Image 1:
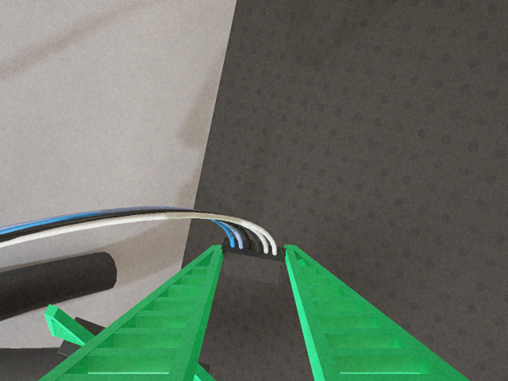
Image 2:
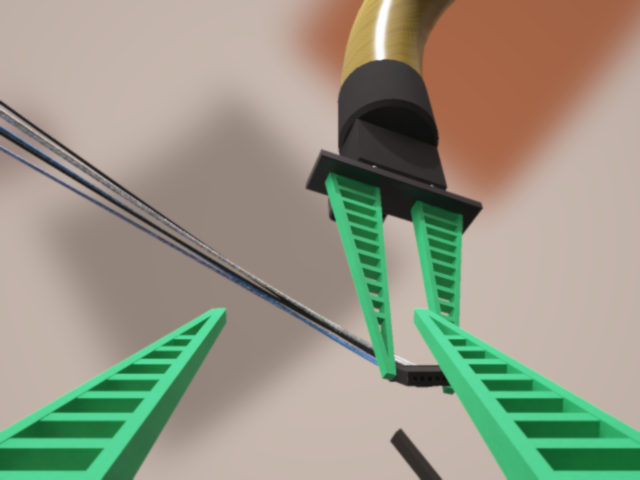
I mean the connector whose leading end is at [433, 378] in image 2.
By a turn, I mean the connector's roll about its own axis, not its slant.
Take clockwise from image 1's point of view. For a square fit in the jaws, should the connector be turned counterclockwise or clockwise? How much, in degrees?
counterclockwise, 13 deg
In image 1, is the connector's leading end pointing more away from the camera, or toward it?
away
